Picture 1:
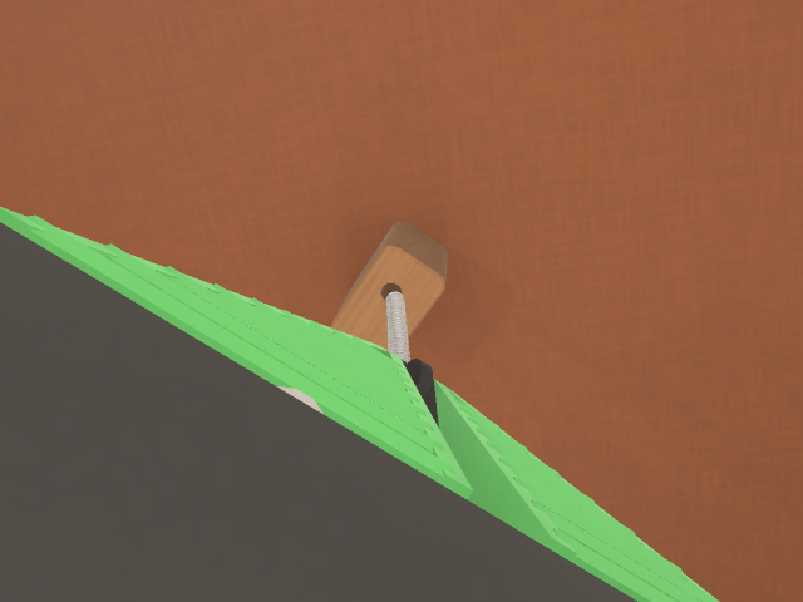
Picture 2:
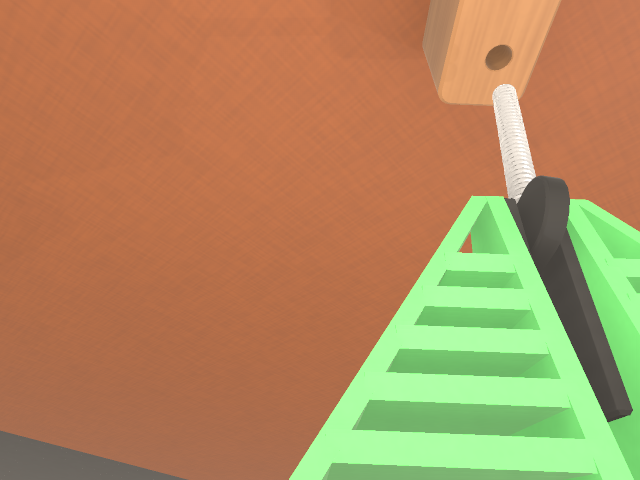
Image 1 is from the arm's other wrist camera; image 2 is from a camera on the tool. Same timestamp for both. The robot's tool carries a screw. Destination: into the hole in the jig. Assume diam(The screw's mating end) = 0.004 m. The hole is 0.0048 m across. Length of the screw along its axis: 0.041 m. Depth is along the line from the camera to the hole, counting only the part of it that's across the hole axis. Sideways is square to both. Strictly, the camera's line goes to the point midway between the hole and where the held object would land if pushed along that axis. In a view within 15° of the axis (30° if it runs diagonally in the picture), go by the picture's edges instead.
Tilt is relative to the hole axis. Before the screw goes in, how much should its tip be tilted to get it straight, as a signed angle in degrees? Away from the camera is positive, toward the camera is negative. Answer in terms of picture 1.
+2°
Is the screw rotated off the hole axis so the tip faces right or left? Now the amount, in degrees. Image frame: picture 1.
left, 9°
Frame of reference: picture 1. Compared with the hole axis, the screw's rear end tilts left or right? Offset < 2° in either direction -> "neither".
right
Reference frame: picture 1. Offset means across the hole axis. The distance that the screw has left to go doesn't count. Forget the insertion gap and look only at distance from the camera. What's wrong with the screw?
Too close to the camera.
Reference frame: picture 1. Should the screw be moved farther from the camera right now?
Yes
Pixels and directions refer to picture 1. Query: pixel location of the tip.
(395, 299)
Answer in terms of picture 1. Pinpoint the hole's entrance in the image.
(391, 293)
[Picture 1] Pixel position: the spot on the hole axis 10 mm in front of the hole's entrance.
(385, 309)
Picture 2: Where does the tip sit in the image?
(503, 93)
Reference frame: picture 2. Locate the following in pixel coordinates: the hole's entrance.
(499, 58)
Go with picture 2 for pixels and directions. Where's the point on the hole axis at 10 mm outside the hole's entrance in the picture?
(513, 83)
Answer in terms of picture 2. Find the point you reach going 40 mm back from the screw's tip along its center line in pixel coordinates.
(536, 257)
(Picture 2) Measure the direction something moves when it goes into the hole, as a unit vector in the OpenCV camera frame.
[0.03, -0.73, 0.69]
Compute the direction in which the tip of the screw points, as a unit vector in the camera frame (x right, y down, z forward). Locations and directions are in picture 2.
[0.20, -0.71, 0.67]
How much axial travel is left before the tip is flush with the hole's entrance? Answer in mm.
8.6 mm
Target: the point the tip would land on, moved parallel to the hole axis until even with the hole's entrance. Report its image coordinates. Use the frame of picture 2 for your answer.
(492, 72)
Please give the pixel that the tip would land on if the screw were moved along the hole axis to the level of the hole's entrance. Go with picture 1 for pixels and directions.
(399, 285)
